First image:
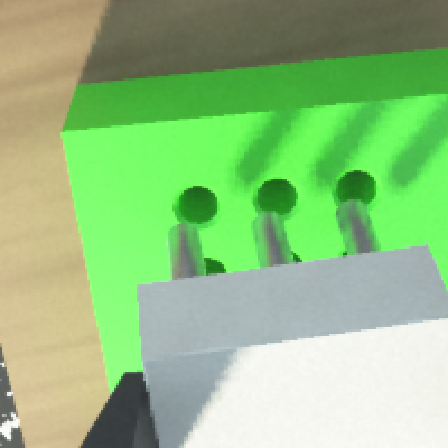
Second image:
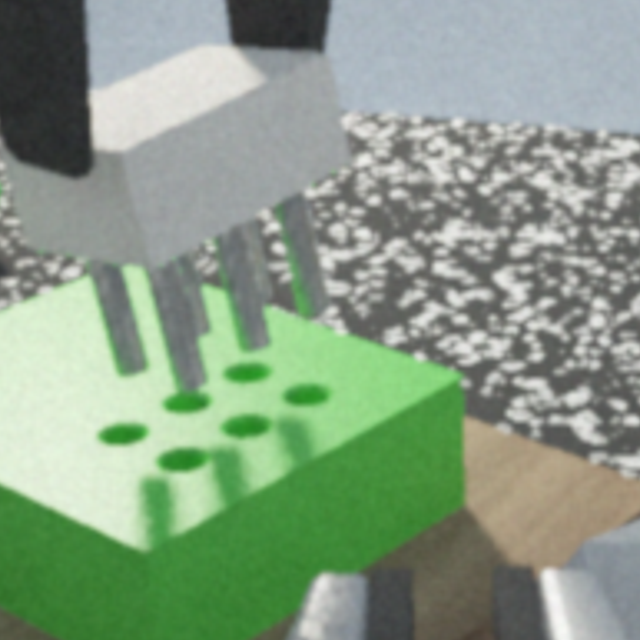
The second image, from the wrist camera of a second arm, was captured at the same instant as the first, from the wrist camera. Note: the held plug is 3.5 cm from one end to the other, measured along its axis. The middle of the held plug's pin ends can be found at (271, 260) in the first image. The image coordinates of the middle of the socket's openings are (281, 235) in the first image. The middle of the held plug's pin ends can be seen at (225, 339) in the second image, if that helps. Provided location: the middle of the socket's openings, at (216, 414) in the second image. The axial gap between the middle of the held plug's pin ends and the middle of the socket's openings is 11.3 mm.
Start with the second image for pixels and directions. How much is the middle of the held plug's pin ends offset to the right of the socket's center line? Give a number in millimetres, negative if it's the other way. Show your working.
Leading end at (225, 339), socket at (216, 414)
Gap along the axis ≈ 11.3 mm
Pushed straight in, it lands at (231, 412)
Its miss has a component of 15.6 px right
Scale that way ≈ 7.16 px/mm
Offset = 15.6 / 7.16 = 2.2 mm
Answer: 2.2
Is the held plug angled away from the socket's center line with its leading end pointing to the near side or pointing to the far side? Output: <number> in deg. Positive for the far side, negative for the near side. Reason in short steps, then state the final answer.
If it were straight, the held plug would be seen about 65° from end-on
It's seen about 68° from end-on
Its tail end leans 68 - 65 = 3° to the far side, so its leading end points to the near side
Answer: -3
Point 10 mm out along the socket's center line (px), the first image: (283, 264)
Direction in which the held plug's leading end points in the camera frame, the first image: [-0.12, -0.60, 0.79]
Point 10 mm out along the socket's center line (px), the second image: (210, 349)
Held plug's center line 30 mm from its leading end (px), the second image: (174, 132)
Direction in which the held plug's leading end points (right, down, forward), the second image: [0.18, 0.89, 0.42]
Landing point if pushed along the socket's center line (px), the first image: (269, 227)
